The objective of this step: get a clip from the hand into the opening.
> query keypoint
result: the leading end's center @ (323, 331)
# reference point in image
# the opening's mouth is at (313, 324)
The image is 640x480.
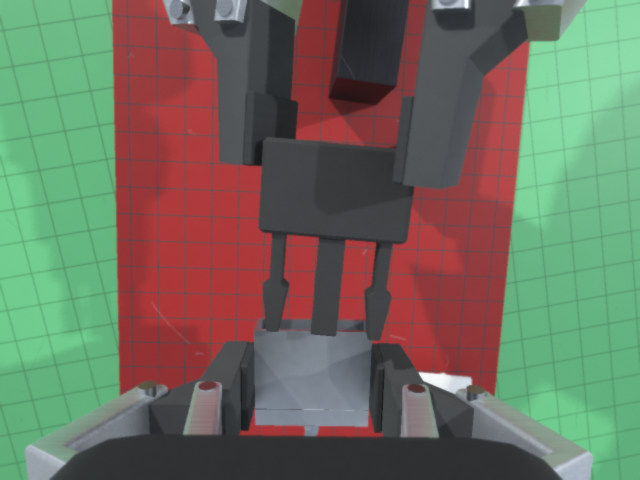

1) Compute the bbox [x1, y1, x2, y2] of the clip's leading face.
[265, 321, 380, 341]
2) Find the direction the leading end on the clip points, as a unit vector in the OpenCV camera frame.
[-0.09, 0.97, 0.21]
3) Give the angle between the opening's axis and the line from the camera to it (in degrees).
66.1°
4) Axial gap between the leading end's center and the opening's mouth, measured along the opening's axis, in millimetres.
8.2 mm
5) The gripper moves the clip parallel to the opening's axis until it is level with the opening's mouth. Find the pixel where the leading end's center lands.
(322, 358)
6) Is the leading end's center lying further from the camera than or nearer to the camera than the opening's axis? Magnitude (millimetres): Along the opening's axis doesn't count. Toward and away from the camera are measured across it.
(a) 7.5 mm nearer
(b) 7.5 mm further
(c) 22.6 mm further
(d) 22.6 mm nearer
d
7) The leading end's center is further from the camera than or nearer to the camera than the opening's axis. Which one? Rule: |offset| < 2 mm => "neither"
nearer
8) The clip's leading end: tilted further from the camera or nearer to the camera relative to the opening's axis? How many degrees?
nearer, 0.5°
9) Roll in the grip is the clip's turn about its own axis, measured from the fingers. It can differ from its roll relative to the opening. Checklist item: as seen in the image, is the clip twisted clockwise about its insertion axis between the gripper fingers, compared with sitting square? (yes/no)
No
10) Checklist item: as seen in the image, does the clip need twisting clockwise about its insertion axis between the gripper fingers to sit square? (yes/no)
Yes
